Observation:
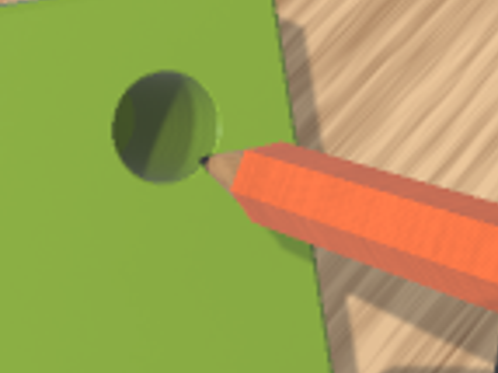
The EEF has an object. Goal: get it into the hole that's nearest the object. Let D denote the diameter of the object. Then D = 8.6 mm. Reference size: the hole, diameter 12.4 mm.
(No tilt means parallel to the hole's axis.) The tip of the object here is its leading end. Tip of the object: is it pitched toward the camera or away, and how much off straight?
Toward, 8°
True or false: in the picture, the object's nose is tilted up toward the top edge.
True
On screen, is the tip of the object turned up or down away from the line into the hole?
up
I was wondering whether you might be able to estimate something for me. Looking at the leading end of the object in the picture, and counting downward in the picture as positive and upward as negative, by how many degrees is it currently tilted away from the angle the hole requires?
-5°
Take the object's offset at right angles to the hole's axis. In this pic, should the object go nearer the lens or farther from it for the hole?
Nearer
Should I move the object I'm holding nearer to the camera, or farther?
I should move it nearer.
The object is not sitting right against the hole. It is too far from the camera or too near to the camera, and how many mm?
Too far from the camera, by 2.1 mm.
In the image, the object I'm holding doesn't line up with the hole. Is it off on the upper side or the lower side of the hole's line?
lower
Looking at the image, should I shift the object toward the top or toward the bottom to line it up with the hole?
Shift it toward the top of the image.
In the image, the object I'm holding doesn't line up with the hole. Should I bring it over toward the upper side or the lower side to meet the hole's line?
upper
